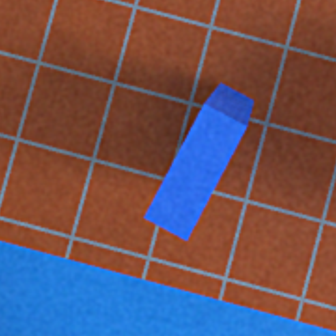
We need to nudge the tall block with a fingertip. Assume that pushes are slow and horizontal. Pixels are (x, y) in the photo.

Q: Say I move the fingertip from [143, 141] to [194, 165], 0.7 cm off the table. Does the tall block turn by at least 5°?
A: Yes
